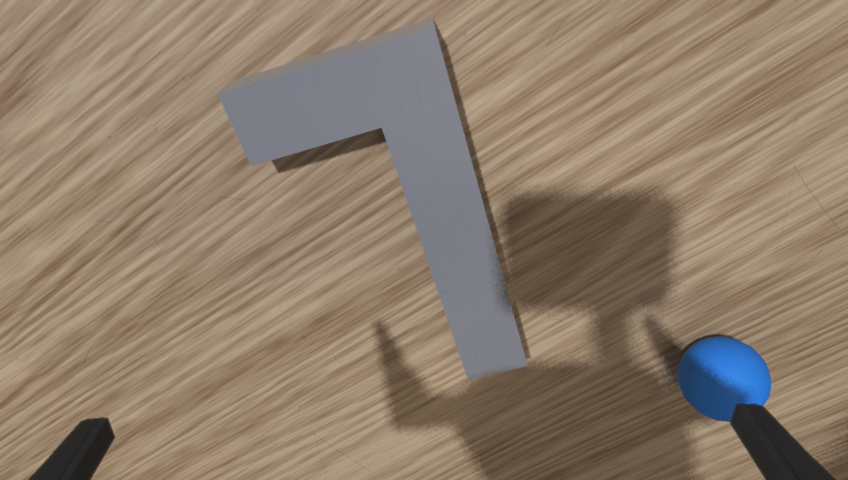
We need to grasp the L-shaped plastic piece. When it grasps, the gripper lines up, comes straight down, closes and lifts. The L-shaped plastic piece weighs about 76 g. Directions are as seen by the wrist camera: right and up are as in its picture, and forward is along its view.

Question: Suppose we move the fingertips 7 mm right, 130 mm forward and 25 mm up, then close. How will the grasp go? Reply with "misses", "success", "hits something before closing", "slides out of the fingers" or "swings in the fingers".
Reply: success
